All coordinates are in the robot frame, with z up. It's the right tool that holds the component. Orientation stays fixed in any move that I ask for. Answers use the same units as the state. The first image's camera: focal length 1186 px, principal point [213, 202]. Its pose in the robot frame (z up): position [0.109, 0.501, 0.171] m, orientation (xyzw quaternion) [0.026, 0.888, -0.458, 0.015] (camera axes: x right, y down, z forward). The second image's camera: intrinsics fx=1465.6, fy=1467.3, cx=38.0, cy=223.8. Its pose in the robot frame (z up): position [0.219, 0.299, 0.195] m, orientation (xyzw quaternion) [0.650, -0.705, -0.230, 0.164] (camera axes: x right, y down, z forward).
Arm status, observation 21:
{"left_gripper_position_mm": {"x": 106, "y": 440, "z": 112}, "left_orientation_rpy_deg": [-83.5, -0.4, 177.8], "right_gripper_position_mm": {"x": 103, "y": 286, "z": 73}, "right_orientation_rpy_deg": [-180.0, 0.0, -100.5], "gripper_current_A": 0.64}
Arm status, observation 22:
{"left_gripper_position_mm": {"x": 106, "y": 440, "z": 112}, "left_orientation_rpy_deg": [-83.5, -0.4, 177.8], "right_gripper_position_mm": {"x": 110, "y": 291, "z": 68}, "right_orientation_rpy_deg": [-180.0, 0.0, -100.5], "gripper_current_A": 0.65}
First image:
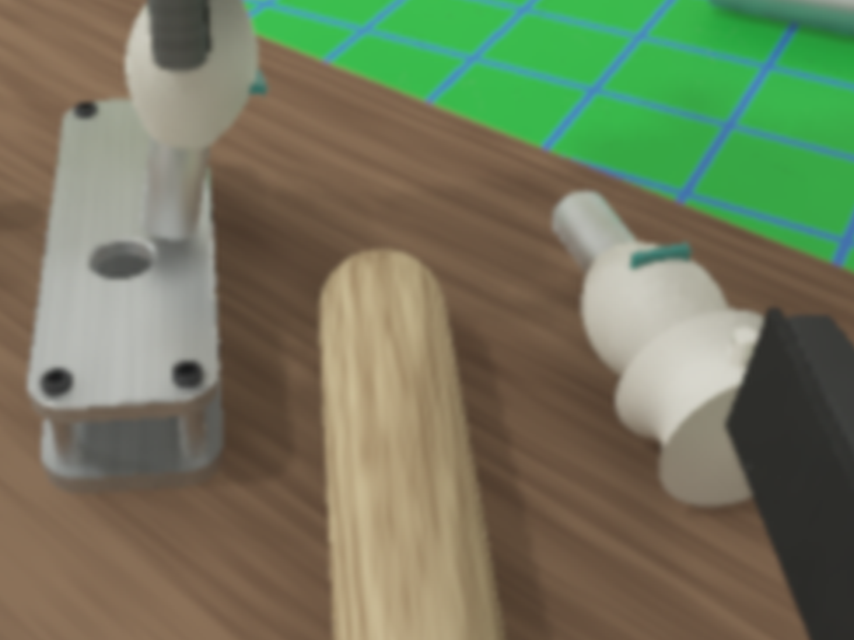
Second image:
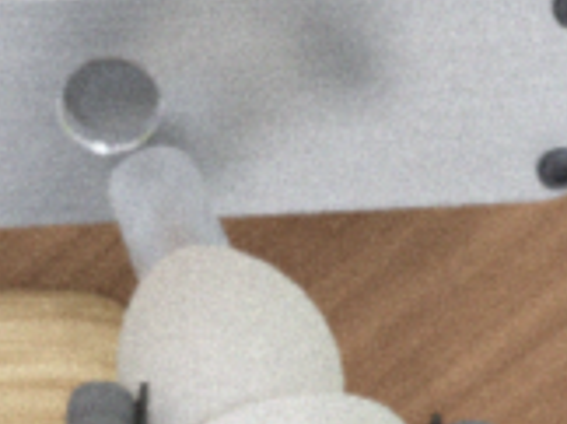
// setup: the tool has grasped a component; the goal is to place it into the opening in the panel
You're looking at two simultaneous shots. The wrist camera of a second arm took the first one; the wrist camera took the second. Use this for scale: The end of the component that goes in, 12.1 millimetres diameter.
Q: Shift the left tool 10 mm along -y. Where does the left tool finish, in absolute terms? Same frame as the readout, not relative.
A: {"x": 106, "y": 430, "z": 112}
